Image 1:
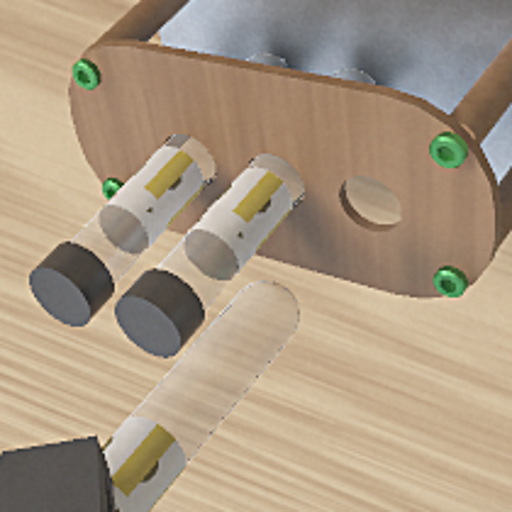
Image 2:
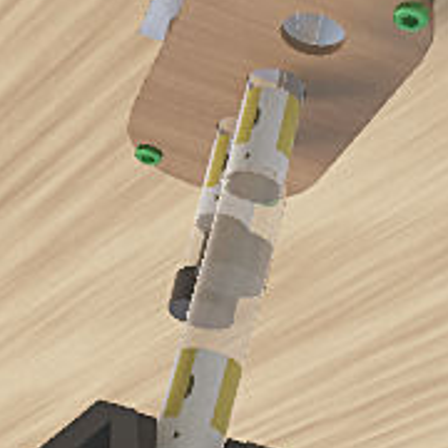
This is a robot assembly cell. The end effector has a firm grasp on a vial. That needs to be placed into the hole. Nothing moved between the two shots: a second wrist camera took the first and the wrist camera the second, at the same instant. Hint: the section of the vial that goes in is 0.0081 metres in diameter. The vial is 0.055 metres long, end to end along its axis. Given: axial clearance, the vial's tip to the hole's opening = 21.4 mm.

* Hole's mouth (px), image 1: [370, 204]
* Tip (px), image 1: [282, 295]
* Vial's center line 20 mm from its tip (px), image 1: [189, 404]
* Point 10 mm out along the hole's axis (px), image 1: [331, 252]
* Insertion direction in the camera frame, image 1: [0.58, -0.66, 0.47]
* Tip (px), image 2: [261, 170]
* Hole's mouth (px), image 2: [312, 34]
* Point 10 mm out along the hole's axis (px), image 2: [297, 99]
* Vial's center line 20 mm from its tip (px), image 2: [223, 311]
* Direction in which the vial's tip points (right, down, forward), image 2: [0.26, -0.92, 0.29]
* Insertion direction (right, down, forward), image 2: [0.23, -0.93, 0.28]
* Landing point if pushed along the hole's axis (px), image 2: [295, 28]
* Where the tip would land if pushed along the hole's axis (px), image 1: [368, 188]
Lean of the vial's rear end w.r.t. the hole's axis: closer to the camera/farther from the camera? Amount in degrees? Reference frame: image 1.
1.4° closer
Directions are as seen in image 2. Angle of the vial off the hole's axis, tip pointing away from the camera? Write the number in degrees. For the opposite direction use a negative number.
0.3
